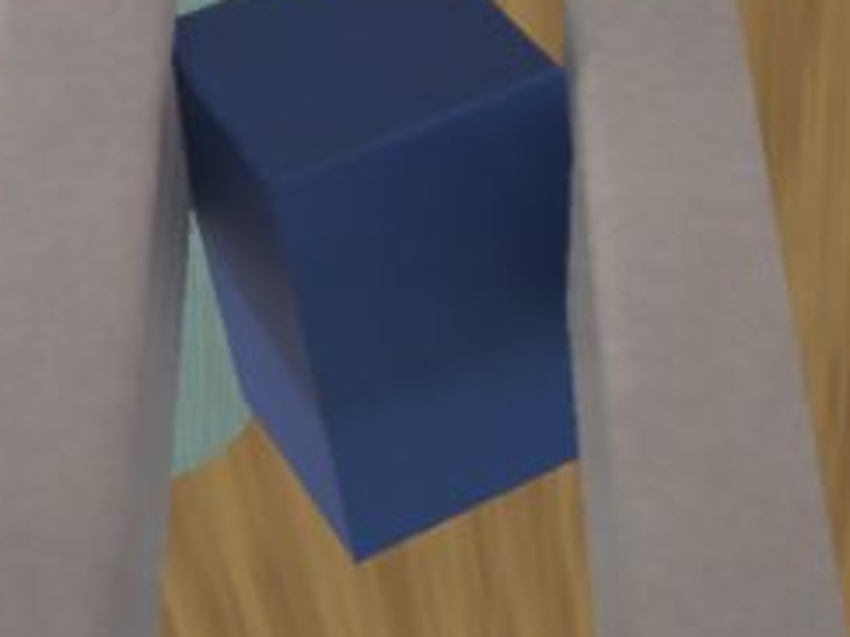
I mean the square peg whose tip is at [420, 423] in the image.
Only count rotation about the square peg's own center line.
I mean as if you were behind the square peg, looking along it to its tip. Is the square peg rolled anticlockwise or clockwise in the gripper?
Anticlockwise
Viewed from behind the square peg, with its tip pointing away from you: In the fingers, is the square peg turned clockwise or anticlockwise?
Anticlockwise
